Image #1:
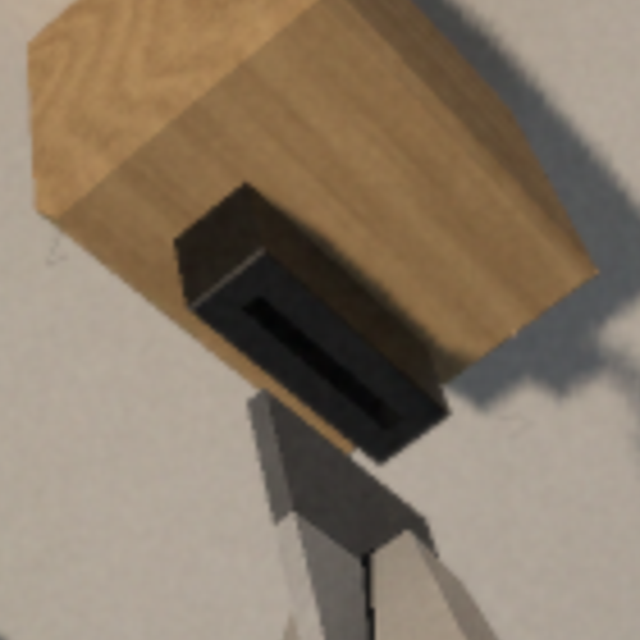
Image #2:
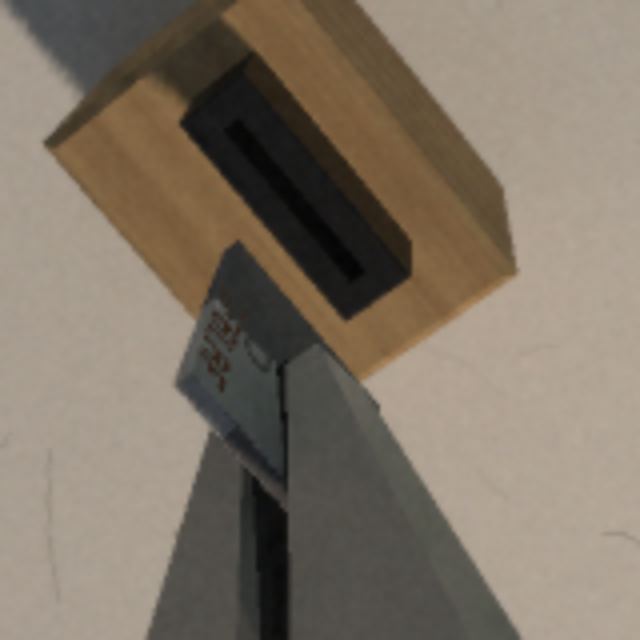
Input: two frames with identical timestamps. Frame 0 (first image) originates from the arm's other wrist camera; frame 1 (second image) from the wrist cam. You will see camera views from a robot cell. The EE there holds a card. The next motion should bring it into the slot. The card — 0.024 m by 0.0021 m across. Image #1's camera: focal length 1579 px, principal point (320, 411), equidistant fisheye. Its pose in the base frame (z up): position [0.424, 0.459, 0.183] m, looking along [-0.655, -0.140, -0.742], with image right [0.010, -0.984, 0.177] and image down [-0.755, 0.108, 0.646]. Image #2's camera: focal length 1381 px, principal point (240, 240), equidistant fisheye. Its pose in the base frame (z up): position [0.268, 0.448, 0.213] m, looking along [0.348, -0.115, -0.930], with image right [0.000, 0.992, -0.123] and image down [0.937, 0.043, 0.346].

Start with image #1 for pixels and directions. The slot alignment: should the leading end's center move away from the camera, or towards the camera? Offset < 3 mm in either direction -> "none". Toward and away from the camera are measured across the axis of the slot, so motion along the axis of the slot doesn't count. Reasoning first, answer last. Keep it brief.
Image #1: leading end at (340, 461), slot at (326, 366)
Image #2: leading end at (303, 329), slot at (295, 201)
Let g be the gap along the axis, d the offset away from image #1's camera, and s the offset to the right in image #1
s ≈ -1.2 mm
In image #1 it looks 8.7 mm out along the axis: 0.65 g + 0.76 d = 8.7
In image #2 it looks 12.8 mm out along the axis: 0.33 g - 0.85 d + 0.41 s = 12.8
Solving: g = 21.8 mm, d = -7.2 mm
Final answer: Away
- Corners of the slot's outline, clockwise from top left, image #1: (240, 309), (259, 294), (404, 419), (386, 432)
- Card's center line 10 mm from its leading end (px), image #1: (361, 539)
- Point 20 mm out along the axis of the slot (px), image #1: (364, 498)
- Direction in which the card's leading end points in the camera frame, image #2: [0.12, -0.35, 0.93]
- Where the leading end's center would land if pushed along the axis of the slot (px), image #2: (317, 255)
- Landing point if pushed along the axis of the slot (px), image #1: (300, 317)
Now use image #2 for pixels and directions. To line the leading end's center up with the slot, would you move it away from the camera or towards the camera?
Towards
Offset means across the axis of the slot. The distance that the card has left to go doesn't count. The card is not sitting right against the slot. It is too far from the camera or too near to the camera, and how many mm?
Too far from the camera, by 6.1 mm.
